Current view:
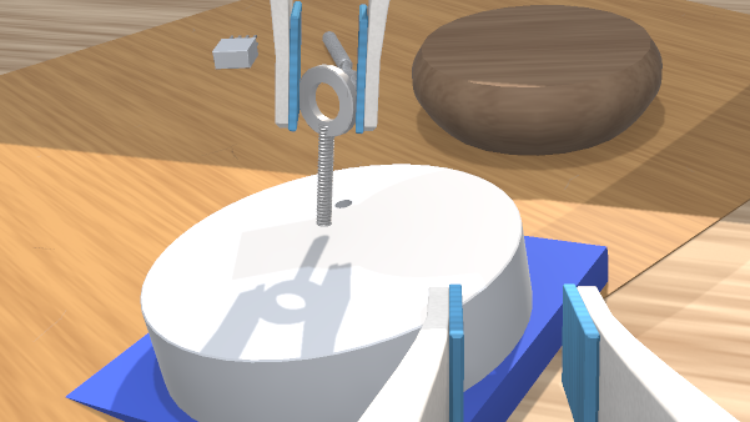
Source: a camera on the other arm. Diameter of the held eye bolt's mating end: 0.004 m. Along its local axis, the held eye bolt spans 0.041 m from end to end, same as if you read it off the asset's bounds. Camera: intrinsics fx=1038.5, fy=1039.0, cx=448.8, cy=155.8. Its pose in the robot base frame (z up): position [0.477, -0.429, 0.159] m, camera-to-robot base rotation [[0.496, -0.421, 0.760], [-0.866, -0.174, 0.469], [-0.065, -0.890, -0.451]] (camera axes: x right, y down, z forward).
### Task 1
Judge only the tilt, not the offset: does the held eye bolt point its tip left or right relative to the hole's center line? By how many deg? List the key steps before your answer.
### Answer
Tip at x=324, y=223
30 mm back along its center line: x=327, y=110
If it were straight, that would be at x=298, y=113
The difference has a component of 29.0 px right
At about 4.2 px/mm, that's 29.0 / 4.2 = 6.9 mm
Its tail end leans asin(6.9 / 30) = 13° that way, so its tip points left
Answer: left, 13°
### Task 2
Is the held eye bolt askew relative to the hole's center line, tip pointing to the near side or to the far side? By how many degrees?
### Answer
near side, 1°
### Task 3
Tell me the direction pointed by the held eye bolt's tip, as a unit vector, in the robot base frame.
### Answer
[-0.16, 0.06, -0.99]
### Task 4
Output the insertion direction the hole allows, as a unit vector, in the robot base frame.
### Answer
[0.00, -0.11, -0.99]
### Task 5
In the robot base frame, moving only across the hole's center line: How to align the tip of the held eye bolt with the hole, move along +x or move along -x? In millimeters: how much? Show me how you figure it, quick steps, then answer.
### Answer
Move right ≈ 6.0 mm, along [0.66, -0.74, 0.08]
Move to the far side ≈ 15.1 mm, along [0.75, 0.66, -0.07]
x: 6.0 × 0.66 + 15.1 × 0.75 = 15.3 mm
Answer: +x, 15.3 mm
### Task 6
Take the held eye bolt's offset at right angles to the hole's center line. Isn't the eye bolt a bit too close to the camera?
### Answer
Yes
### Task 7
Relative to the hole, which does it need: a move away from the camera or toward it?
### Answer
away
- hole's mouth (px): x=343, y=203
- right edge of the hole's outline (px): x=352, y=201
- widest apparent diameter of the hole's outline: 18 px
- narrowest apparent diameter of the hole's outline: 8 px
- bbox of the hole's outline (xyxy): [334, 199, 352, 208]
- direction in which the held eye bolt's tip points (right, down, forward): [-0.07, 0.93, 0.35]
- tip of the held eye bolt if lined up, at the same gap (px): x=341, y=194
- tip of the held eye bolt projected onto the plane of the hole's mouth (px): x=326, y=233
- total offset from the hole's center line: 16.2 mm
